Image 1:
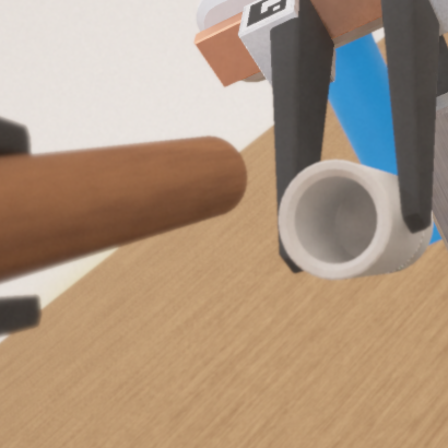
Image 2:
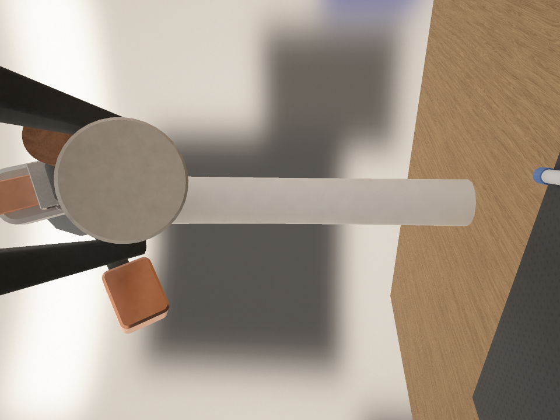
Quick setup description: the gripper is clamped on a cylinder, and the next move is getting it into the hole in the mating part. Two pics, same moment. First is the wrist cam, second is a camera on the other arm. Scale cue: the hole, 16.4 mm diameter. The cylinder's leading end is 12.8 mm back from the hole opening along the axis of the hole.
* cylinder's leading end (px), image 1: (210, 176)
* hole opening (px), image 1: (333, 219)
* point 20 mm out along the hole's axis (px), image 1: (291, 216)
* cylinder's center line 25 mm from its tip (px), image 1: (135, 191)
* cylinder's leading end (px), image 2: (52, 136)
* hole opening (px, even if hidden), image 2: (112, 191)
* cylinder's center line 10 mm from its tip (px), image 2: (61, 141)
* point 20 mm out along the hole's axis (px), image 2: (107, 196)
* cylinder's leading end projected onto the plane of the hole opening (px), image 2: (49, 127)
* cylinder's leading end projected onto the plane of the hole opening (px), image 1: (241, 181)
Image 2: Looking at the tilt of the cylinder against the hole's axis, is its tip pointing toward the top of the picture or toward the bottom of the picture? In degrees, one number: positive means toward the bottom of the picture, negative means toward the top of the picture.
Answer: 2
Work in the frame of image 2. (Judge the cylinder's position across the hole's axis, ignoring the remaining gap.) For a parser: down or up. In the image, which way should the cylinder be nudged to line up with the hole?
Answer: down
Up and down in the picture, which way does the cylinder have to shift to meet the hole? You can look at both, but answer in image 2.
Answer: Down
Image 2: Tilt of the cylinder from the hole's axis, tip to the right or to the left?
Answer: left
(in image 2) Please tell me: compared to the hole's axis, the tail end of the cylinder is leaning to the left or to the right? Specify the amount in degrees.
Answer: 9° right
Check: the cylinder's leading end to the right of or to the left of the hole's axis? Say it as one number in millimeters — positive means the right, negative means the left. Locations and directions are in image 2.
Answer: -13.7
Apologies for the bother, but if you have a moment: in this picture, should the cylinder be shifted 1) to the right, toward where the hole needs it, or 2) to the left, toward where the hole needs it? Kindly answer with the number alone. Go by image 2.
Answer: 1
